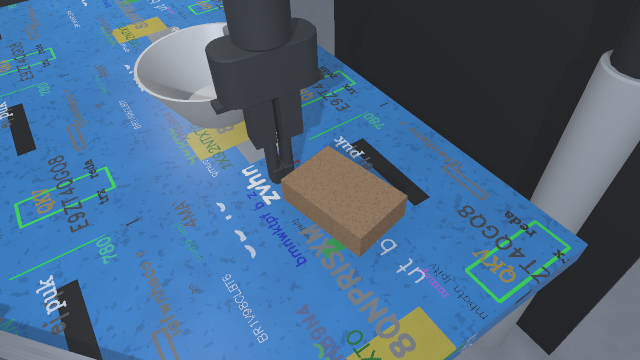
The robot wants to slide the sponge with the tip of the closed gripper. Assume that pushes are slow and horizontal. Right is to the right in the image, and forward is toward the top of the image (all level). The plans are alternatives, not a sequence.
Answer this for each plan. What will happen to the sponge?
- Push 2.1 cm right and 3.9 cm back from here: It slides, and turns counterclockwise by about 20° (seen from above).
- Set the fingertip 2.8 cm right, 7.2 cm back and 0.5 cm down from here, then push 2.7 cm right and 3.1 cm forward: It slides along with almost no turn.
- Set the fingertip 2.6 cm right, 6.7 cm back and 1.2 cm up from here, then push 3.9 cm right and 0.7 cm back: It slides, and turns counterclockwise by about 20° (seen from above).
